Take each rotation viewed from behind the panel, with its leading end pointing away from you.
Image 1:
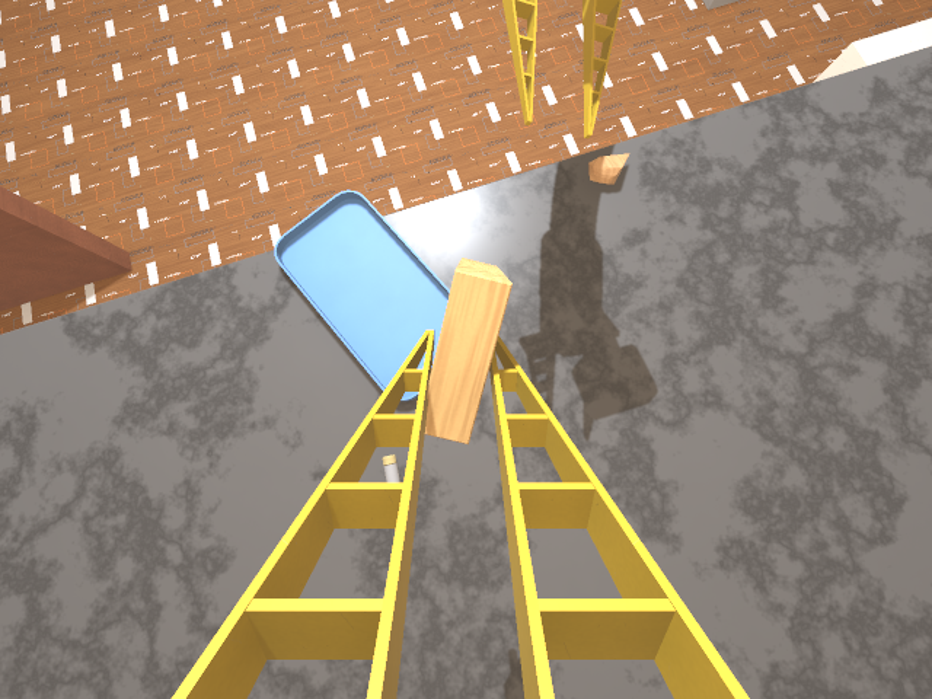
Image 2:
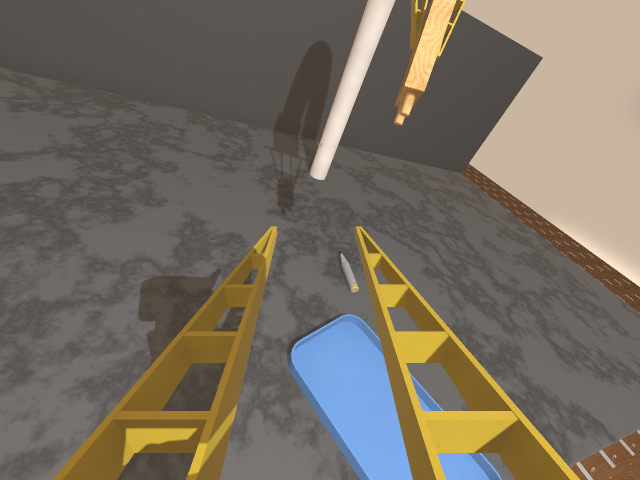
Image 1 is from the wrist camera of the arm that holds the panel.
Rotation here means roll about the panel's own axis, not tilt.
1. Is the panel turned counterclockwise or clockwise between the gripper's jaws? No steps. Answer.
Clockwise
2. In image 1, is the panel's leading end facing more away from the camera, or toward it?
Away
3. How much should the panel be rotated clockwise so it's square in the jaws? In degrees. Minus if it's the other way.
-14
